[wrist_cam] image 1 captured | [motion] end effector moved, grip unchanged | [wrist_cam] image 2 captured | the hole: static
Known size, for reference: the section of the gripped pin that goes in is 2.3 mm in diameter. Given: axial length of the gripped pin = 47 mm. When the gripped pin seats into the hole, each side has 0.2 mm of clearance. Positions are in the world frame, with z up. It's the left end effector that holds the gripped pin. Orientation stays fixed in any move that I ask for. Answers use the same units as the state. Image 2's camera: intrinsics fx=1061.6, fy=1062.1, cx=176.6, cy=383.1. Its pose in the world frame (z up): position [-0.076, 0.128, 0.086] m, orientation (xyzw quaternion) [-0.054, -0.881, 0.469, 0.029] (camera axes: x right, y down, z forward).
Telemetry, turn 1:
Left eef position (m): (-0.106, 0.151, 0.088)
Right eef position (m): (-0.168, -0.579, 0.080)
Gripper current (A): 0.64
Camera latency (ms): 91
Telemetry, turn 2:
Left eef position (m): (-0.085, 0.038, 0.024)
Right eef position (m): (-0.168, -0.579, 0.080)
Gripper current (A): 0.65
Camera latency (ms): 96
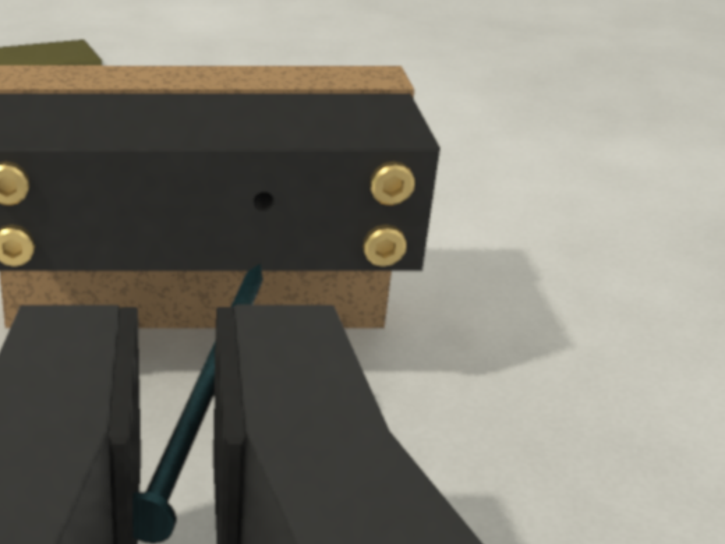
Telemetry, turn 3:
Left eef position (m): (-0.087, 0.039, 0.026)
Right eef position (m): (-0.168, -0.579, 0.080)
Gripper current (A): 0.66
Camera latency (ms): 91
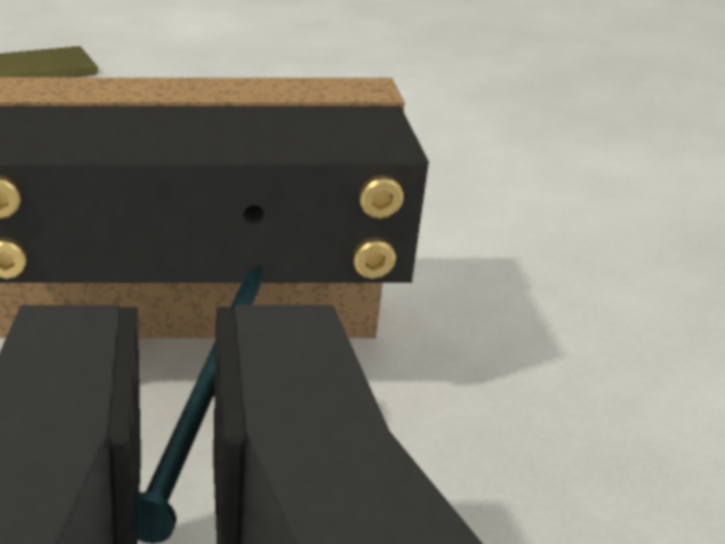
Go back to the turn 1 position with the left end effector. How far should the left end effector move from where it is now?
(-0.019, 0.112, 0.062)

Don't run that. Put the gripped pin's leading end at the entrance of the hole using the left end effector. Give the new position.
(-0.087, 0.032, 0.029)

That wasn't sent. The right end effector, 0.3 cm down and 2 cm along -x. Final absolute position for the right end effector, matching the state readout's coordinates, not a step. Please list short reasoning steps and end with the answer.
Now at (-0.168, -0.579, 0.080)
Move by (-0.020, 0.000, -0.003)
x: -0.168 - 0.020 = -0.188
y: -0.579 + 0.000 = -0.579
z: 0.080 - 0.003 = 0.077
Answer: (-0.188, -0.579, 0.077)
